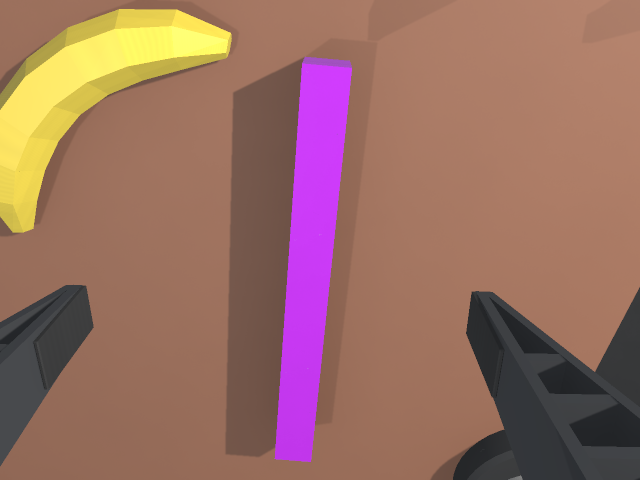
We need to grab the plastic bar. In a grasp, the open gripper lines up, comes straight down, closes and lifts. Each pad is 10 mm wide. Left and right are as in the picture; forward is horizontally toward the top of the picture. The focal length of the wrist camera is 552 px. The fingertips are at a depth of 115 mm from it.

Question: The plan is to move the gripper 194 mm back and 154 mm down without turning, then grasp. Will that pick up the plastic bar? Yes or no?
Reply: No
